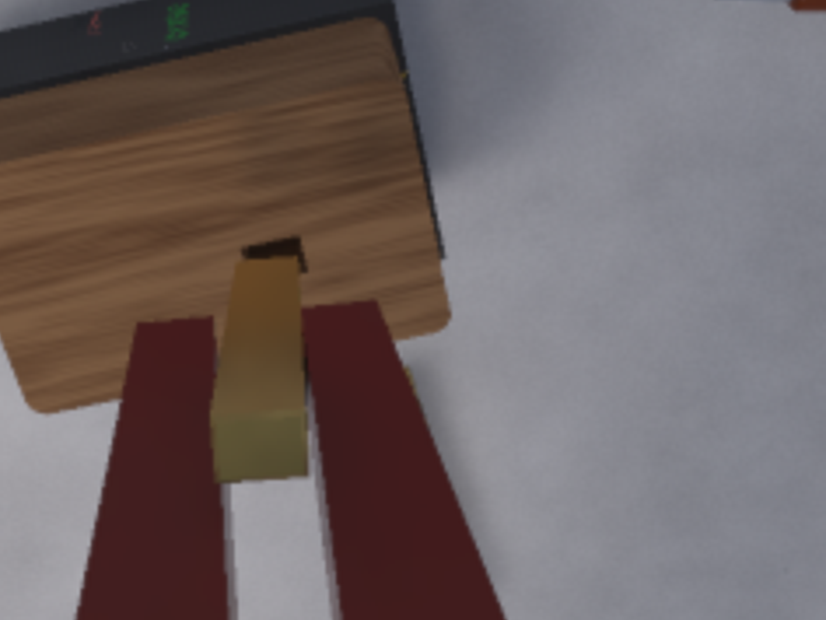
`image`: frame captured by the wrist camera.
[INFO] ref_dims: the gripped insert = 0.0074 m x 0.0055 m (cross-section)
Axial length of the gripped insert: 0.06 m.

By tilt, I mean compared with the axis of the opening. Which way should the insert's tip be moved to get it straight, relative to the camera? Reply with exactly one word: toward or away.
toward
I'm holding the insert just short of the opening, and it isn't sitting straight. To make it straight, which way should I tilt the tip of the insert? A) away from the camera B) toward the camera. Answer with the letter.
B
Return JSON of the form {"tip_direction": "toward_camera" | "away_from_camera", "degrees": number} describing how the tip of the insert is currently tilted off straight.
{"tip_direction": "away_from_camera", "degrees": 23}
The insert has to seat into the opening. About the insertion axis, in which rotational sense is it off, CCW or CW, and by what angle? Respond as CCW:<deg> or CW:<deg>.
CW:9
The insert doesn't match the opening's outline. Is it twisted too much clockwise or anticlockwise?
clockwise
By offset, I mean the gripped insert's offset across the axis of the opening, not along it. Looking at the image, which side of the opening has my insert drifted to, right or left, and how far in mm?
Left, 1 mm
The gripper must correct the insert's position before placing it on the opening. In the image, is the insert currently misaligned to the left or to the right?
To the left
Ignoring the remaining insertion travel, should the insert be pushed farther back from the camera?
Yes.
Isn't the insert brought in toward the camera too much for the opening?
Yes
